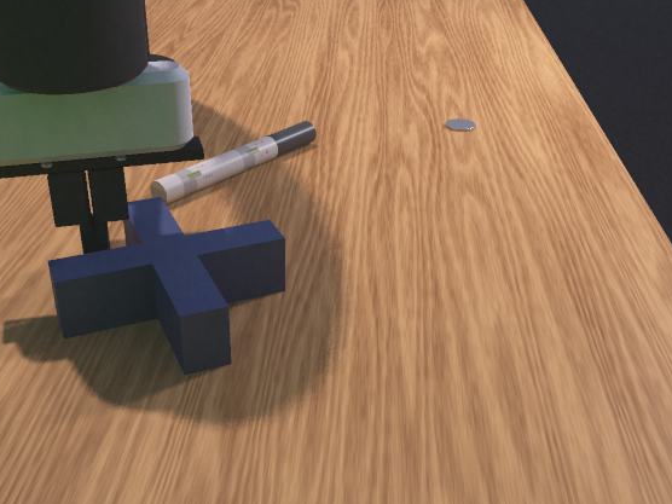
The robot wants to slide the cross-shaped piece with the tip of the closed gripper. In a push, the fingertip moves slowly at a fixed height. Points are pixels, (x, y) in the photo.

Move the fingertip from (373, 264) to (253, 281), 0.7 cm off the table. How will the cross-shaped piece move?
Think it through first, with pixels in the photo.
In the photo, it goes mostly left.
The center of mass is at (171, 276). Projected to the push's height, it's at (172, 291).
The push's line passes through the center of mass.
Pushing left, through the center of mass, slides it with almost no turn.
Answer: It slides along with almost no turn.
